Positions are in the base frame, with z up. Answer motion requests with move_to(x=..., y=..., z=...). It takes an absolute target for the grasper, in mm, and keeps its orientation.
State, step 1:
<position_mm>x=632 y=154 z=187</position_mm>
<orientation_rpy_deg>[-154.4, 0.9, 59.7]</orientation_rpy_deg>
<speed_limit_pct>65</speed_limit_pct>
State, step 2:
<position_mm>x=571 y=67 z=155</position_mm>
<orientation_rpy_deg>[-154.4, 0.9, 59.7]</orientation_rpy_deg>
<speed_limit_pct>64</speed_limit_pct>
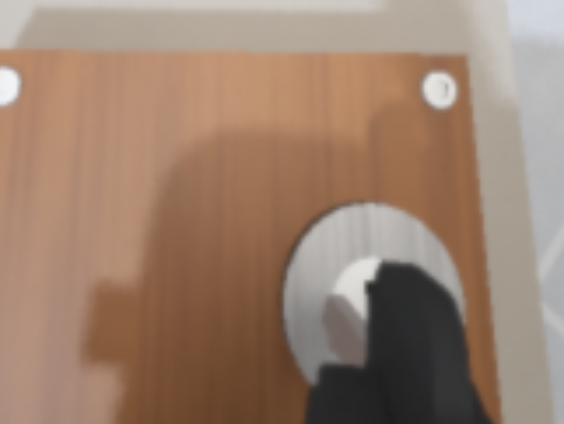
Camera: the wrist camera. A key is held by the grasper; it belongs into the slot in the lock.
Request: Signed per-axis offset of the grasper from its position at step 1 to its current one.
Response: x=-61 y=-87 z=-32

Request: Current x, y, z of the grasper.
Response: x=571 y=67 z=155
